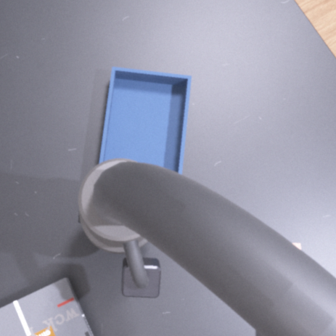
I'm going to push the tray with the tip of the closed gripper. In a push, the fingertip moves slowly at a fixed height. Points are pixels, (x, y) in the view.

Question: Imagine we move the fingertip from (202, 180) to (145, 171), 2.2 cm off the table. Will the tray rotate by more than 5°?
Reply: Yes
